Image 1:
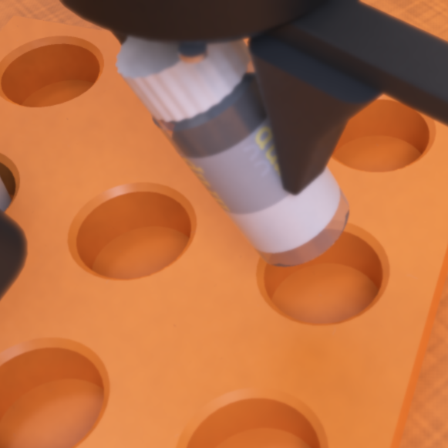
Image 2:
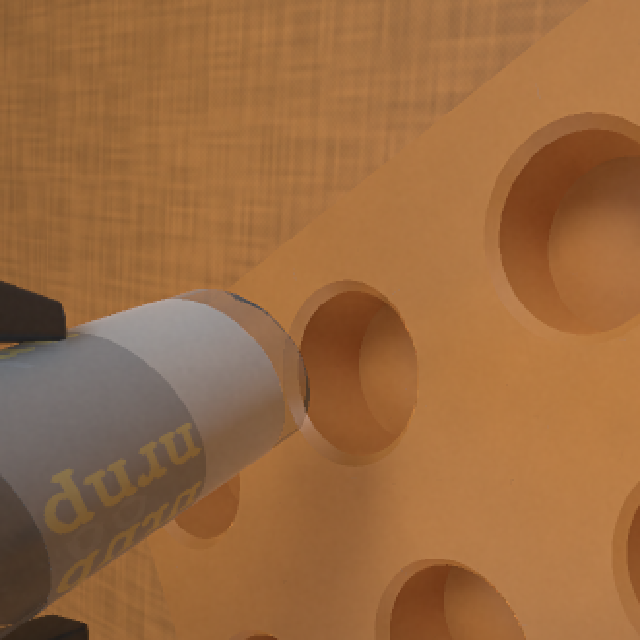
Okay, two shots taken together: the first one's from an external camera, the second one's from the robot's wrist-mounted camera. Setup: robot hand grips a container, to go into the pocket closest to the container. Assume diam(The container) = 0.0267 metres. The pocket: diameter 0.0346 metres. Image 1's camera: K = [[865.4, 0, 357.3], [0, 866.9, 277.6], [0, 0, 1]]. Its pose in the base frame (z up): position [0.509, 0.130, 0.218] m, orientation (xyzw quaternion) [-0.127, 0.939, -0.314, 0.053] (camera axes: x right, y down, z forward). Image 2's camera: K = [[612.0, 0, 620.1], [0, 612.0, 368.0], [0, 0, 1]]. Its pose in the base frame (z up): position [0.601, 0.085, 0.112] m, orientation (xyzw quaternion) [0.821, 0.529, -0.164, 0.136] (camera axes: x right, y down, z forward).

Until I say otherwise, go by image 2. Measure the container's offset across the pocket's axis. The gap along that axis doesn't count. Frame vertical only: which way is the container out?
Toward the top

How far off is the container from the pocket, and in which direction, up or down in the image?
2 mm up

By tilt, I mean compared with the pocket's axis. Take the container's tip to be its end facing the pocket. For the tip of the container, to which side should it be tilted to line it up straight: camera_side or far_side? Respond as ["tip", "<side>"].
["tip", "camera_side"]

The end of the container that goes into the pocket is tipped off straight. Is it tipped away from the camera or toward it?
away

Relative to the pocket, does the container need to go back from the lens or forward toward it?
Back from the lens, 8 mm.

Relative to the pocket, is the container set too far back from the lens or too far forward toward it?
Too far forward toward the lens, 8 mm.
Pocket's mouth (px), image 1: (322, 270)
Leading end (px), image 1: (305, 229)
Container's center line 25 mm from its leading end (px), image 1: (258, 163)
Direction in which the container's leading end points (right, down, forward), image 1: [0.40, 0.59, 0.70]
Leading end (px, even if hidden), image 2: (242, 366)
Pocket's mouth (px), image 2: (346, 374)
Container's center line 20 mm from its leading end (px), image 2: (127, 423)
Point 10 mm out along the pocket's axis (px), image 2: (303, 377)
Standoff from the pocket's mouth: 27 mm
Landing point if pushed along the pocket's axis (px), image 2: (374, 360)
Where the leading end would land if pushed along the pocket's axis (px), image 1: (311, 292)

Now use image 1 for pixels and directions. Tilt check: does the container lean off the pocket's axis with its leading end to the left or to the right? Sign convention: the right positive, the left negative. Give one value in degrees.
22

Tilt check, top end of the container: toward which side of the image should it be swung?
Right
